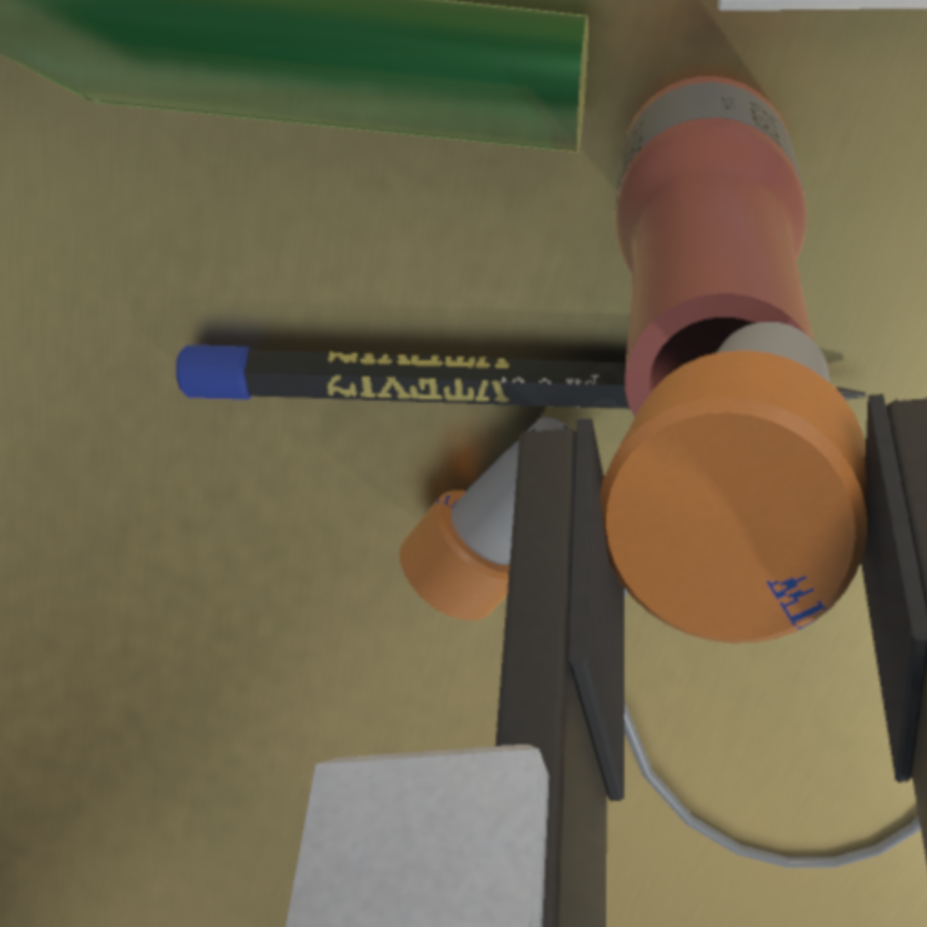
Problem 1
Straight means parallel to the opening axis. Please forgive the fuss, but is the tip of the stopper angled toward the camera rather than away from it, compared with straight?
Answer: No

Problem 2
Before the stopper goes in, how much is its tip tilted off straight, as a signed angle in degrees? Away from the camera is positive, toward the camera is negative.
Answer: +11.1°

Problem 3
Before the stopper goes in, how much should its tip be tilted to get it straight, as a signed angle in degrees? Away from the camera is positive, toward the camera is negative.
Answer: -11.1°

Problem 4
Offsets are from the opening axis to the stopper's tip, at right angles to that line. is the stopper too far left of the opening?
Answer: no

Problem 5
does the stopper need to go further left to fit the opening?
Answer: yes

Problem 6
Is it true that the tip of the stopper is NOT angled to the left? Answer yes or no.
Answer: yes

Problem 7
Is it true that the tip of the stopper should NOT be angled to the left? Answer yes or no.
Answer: no

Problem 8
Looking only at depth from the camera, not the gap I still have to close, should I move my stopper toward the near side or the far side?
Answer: Toward the far side.

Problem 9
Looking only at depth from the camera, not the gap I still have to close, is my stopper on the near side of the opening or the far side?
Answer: It's on the near side.

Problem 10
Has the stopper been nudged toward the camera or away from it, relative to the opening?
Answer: Toward it
